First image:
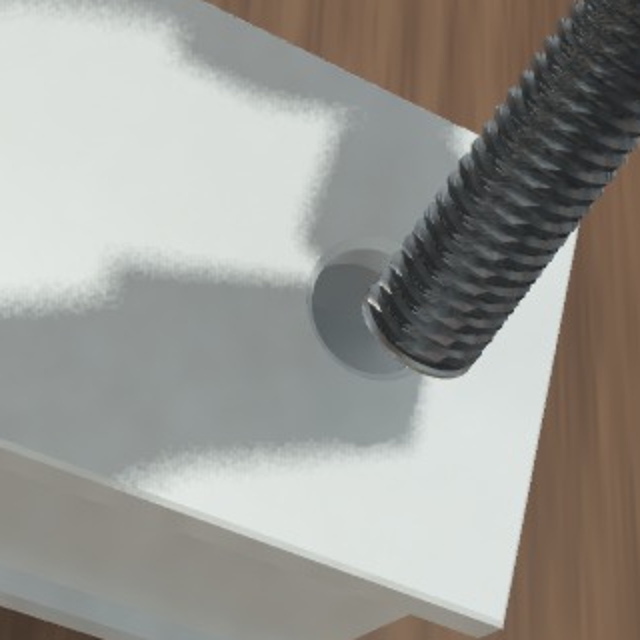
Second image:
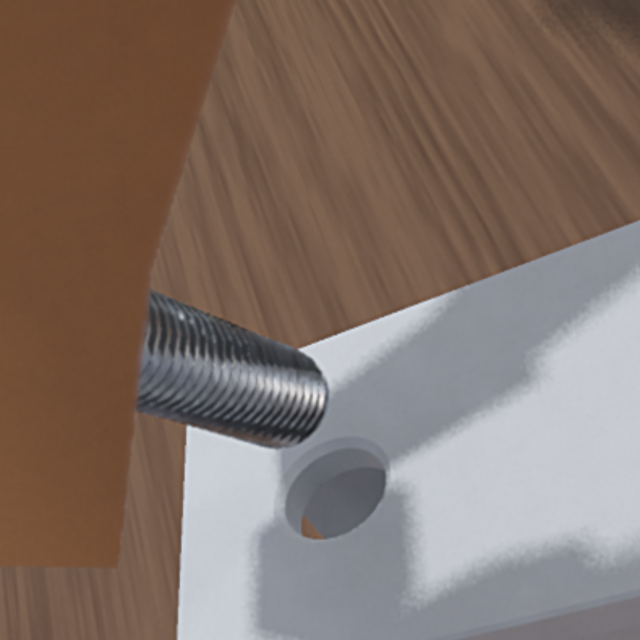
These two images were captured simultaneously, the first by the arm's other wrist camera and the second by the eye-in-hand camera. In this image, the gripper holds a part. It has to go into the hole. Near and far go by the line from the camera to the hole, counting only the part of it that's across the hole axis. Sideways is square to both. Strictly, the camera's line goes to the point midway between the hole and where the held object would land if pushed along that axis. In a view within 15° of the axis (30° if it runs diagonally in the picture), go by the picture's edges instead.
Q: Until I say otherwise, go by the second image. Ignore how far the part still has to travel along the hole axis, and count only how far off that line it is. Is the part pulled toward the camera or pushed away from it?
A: pushed

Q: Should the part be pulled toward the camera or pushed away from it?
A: pulled

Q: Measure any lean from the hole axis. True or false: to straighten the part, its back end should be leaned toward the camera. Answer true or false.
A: false

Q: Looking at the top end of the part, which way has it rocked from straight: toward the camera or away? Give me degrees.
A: Toward the camera, 25.3°
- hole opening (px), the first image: (377, 306)
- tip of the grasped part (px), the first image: (416, 333)
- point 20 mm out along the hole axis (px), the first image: (498, 212)
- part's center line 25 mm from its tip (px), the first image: (600, 80)
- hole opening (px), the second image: (330, 488)
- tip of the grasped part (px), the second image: (282, 399)
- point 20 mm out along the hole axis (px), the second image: (227, 367)
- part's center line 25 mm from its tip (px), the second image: (153, 354)
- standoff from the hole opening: 8 mm
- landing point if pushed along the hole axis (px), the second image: (323, 449)
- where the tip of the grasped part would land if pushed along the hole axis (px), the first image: (367, 368)

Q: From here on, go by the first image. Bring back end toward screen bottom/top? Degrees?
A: Toward screen bottom, 15.2°

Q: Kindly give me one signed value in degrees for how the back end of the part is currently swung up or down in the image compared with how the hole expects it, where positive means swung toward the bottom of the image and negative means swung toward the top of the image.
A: -15.2°
